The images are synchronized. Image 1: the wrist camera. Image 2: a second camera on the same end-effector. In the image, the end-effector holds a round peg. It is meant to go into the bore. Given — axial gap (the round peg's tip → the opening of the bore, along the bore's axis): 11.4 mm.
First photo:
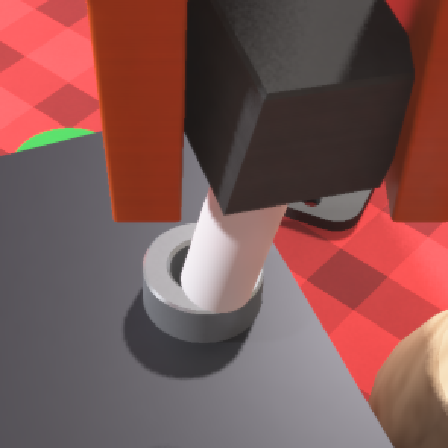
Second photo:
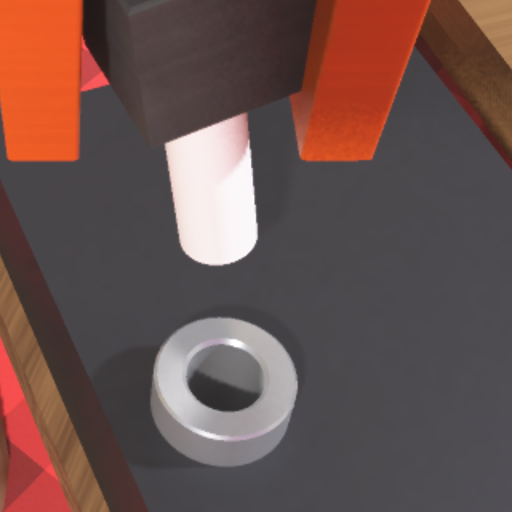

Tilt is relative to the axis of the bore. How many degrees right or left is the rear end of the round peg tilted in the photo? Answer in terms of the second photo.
11° left.
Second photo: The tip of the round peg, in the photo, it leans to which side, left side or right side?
right
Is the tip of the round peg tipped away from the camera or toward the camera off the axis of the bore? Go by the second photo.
toward
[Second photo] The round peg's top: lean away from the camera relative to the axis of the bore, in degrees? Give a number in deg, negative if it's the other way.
2
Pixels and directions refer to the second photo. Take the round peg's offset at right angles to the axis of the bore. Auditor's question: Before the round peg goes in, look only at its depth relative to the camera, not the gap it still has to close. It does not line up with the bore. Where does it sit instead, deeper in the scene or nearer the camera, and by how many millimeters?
Deeper in the scene, 12.9 mm
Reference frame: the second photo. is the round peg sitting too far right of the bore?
no
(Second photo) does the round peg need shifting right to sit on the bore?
yes
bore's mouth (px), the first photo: (203, 265)
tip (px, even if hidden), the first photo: (215, 284)
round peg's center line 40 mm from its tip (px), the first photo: (292, 74)
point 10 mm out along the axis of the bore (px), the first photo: (205, 219)
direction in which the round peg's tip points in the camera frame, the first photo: [-0.16, 0.60, 0.78]
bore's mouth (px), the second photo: (225, 375)
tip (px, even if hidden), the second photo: (218, 237)
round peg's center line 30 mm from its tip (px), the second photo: (197, 61)
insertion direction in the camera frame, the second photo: [0.01, 0.64, 0.77]
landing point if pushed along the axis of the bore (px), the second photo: (209, 288)
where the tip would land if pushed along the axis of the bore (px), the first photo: (212, 336)
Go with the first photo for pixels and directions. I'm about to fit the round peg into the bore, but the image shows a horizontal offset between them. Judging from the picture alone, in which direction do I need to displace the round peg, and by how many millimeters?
Left, 1.9 mm.
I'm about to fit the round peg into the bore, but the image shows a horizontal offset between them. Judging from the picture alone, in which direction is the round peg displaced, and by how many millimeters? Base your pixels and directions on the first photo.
Right, 1.9 mm.
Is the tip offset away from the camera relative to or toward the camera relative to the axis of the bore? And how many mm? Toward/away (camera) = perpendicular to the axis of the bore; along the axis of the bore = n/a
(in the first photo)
toward, 13.4 mm
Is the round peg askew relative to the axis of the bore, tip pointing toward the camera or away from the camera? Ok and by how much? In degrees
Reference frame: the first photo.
away, 4°
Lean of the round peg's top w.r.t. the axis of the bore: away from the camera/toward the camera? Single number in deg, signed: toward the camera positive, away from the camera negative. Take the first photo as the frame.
4
